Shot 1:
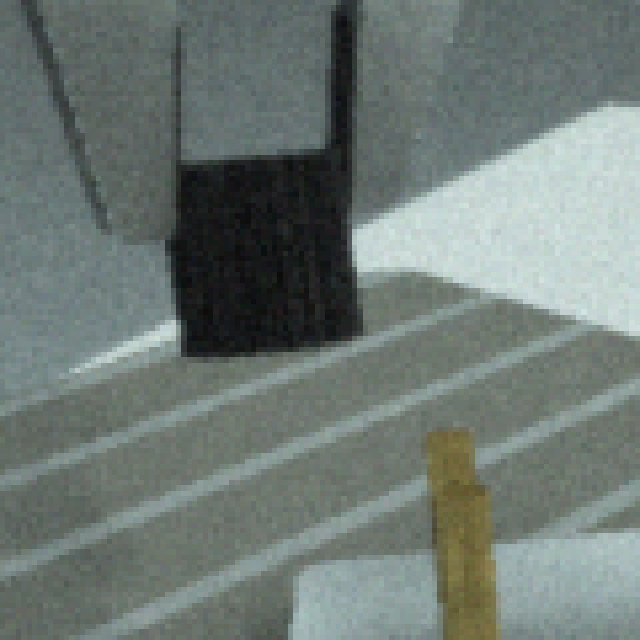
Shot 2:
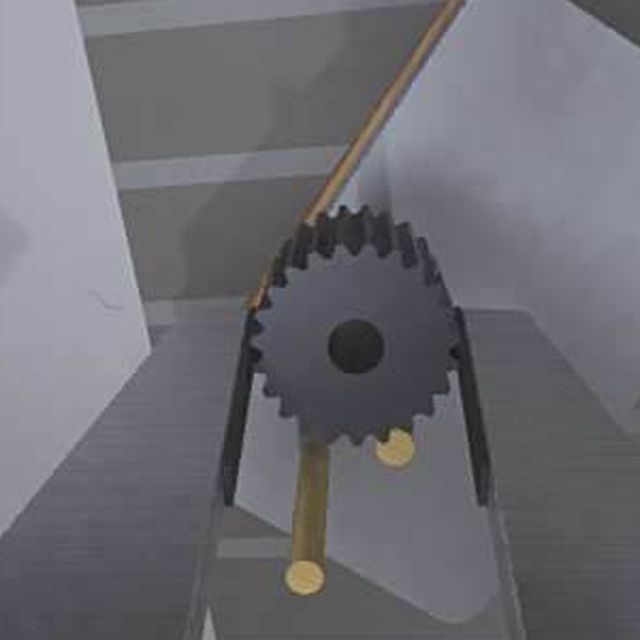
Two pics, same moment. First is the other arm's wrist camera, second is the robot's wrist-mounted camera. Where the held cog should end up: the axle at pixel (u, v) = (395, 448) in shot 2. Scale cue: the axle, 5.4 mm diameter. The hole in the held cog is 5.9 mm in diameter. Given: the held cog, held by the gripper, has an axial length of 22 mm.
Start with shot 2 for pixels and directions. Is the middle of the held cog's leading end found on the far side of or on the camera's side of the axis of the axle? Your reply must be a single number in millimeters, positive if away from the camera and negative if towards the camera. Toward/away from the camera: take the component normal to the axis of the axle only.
-26.8

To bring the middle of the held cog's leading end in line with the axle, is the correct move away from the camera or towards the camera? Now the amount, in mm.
Away, 26.8 mm

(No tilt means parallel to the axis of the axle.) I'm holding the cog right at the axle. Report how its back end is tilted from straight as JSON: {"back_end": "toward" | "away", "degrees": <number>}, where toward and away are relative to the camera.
{"back_end": "toward", "degrees": 3}

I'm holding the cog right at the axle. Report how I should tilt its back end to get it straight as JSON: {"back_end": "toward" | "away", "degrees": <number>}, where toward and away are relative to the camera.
{"back_end": "away", "degrees": 3}

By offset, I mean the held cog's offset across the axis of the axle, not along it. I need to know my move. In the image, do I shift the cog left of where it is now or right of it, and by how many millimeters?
Right of it, 4.1 mm

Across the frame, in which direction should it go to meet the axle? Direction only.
right
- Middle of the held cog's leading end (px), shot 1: (274, 343)
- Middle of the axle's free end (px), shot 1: (447, 434)
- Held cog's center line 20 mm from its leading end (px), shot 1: (250, 173)
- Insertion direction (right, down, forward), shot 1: [0.06, 0.96, 0.26]
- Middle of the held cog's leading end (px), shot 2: (355, 287)
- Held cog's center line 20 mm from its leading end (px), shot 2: (355, 340)
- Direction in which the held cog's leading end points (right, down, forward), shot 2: [0.00, -0.13, 0.99]
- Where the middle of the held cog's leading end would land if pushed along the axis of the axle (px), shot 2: (355, 267)
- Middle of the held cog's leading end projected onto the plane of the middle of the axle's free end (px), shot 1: (281, 412)

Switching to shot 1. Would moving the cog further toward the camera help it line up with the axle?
Yes

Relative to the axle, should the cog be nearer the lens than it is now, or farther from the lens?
Nearer

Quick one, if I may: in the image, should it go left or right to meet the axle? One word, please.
right
